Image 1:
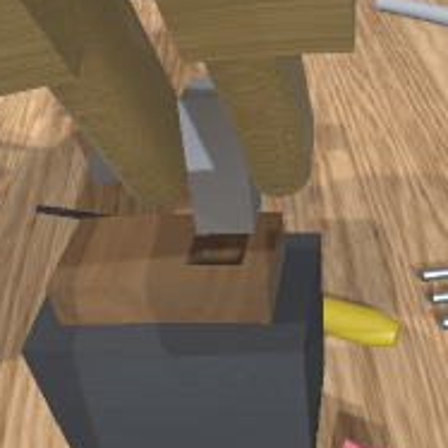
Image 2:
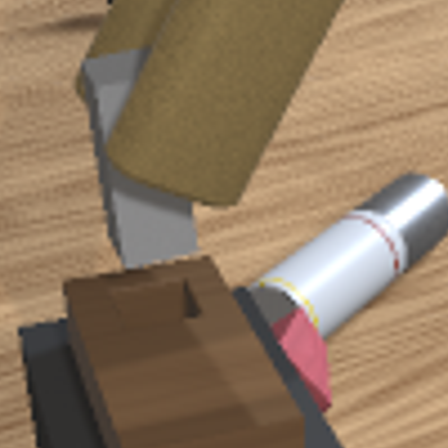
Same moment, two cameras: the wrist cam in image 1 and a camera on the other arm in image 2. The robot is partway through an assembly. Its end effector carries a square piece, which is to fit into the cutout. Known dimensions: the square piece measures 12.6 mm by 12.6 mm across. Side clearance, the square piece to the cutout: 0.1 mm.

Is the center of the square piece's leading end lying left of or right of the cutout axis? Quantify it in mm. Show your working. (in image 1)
Lower end at [230, 218], cutout at [219, 246]
Gap along the axis ≈ 9.0 mm
Pushed straight in, it lands at [234, 249]
Its miss has a component of 14.5 px right
Scale that way ≈ 4.34 px/mm
Offset = 14.5 / 4.34 = 3.3 mm
Answer: Right, 3.3 mm
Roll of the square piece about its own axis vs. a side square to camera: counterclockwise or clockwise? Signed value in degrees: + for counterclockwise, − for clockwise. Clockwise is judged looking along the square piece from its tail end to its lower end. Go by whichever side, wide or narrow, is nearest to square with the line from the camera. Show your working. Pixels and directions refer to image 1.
Across its lower end, its midline runs from [202, 219] to [258, 217]
Square to the camera, that would run from [201, 222] to [258, 214]
So it's rolled about 13° clockwise
Answer: -13
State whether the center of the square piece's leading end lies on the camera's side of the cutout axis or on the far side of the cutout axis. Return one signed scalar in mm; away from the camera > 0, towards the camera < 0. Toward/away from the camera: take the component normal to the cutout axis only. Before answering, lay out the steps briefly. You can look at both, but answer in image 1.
Image 1: lower end at [230, 218], cutout at [219, 246]
Image 2: lower end at [152, 244], cutout at [155, 302]
Let g be the gap along the axis, d the offset away from image 1's camera, and s the offset to the right in image 1
s ≈ 3.3 mm
In image 1 it looks 5.9 mm out along the axis: 0.8 g + 0.6 d - 0.01 s = 5.9
In image 2 it looks 0.5 mm across the axis (right is positive): -0.9 d - 0.43 s = 0.5
Solving: g = 9.0 mm, d = -2.1 mm
Answer: -2.1
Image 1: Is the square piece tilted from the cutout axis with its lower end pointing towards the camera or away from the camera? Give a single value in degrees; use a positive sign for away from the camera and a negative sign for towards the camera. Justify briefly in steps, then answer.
If it were straight, the square piece would be seen about 55° from end-on
It's seen about 58° from end-on
Its tail end leans 58 - 55 = 3° away from the camera, so its lower end points towards the camera
Answer: -3
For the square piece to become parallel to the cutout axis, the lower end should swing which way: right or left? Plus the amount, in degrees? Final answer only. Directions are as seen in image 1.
Right, 1°
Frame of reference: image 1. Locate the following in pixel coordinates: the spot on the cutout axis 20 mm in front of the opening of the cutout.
[208, 175]
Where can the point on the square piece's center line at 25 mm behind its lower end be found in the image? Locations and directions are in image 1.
[219, 117]
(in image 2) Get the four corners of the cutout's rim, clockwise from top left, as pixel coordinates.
[110, 291], [183, 278], [202, 314], [126, 328]
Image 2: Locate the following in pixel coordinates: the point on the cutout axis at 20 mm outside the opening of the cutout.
[145, 195]
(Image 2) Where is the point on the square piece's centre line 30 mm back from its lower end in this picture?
[128, 77]
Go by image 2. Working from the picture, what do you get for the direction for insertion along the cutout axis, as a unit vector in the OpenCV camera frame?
[-0.01, 0.93, 0.37]
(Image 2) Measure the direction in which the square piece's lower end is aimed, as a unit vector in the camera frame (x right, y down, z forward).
[0.04, 0.92, 0.40]
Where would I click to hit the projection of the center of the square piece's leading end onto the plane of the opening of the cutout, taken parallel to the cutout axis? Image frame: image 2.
[157, 290]
